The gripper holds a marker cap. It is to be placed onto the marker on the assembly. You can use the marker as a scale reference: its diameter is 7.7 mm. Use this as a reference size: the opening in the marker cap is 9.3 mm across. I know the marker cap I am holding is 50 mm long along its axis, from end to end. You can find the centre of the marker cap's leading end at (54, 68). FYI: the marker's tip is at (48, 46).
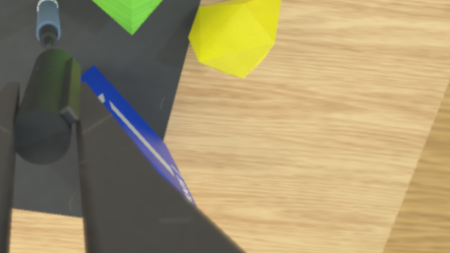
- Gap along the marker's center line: 37.5 mm
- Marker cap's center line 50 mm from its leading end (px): (40, 137)

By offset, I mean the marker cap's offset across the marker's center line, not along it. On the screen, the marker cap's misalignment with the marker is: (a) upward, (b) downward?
(a) upward

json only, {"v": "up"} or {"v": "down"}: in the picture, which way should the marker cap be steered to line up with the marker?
{"v": "down"}

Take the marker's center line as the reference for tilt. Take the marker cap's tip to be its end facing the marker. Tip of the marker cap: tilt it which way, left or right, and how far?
4° to the left

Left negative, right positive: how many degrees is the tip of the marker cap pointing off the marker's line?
4°
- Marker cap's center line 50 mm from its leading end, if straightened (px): (58, 142)

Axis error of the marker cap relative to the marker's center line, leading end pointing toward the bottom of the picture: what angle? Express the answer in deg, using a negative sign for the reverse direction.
+1

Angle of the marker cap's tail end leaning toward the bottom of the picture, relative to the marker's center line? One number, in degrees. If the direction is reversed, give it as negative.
-1
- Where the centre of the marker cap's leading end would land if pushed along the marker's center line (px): (53, 37)
